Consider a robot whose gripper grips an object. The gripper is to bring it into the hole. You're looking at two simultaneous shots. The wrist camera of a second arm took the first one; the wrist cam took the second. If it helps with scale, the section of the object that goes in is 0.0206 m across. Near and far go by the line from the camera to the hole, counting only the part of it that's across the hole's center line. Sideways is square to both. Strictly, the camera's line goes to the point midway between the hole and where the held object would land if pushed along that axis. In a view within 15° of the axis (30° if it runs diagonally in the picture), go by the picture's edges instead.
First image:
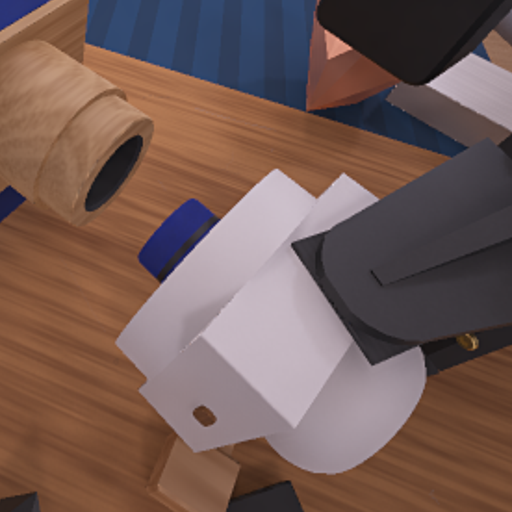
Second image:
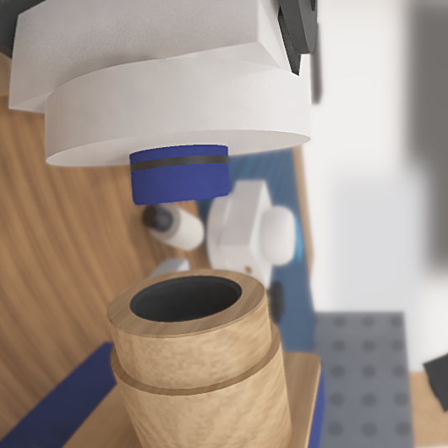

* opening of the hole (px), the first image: (114, 174)
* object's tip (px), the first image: (165, 228)
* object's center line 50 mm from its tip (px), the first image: (347, 395)
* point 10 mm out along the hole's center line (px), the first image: (145, 196)
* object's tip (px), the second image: (181, 200)
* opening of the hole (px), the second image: (185, 295)
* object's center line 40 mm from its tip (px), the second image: (180, 14)
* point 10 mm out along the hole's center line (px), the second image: (178, 248)
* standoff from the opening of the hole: 19.0 mm
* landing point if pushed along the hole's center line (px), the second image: (192, 288)
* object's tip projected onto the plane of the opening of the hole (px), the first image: (104, 184)
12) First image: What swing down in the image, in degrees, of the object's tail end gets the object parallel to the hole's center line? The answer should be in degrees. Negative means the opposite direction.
-6.3
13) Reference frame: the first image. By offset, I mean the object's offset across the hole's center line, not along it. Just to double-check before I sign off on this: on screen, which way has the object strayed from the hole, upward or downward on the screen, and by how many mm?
Downward, 3.6 mm
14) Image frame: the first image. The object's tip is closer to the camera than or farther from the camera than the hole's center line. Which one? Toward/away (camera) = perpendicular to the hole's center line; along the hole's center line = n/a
closer
